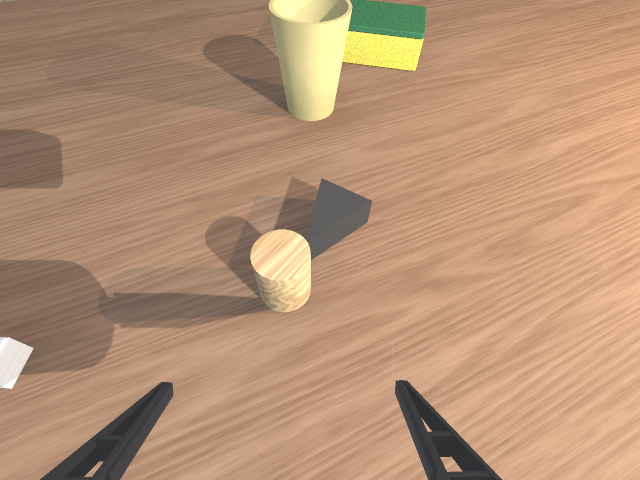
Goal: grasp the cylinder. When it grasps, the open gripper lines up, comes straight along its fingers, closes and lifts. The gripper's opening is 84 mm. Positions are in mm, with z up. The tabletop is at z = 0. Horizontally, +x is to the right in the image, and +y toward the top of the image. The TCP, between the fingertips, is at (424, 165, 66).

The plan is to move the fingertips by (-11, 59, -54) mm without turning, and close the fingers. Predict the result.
A finger catches its edge, and pushes it aside.
